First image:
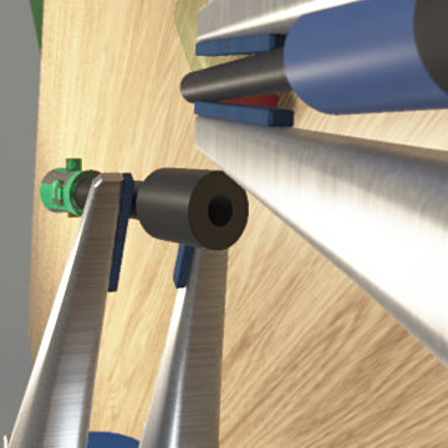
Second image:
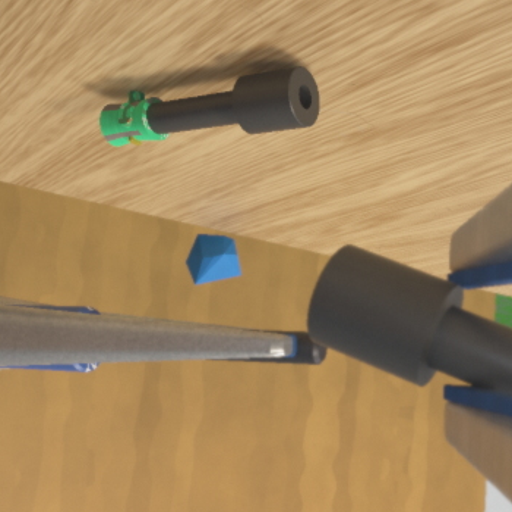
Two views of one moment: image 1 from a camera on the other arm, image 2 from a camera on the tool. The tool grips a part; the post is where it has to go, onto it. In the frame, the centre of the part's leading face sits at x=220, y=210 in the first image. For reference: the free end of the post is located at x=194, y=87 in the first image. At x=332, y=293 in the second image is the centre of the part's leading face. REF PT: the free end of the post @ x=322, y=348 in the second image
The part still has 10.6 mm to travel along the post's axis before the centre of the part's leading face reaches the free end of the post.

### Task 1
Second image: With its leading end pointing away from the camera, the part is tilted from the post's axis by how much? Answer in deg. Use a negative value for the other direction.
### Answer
0
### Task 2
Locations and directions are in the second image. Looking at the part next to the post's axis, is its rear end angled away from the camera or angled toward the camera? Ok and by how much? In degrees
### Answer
0 degrees
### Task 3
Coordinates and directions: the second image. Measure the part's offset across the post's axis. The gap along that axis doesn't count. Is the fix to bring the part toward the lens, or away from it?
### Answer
Away from the lens, 23.7 mm.
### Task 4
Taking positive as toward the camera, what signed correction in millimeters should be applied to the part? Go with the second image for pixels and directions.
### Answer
-23.7 mm
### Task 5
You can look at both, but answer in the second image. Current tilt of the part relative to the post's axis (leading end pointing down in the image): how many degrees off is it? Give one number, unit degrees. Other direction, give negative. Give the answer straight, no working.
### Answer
-19
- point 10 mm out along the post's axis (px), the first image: x=177, y=91
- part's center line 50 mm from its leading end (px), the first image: x=94, y=194
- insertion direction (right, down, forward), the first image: [0.25, -0.09, -0.97]
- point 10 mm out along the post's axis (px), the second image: x=374, y=350
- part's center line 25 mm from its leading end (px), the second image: x=482, y=352
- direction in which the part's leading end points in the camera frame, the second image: [-0.88, -0.36, 0.30]
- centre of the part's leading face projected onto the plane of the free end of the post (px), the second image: x=269, y=291
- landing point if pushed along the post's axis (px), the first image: x=240, y=215
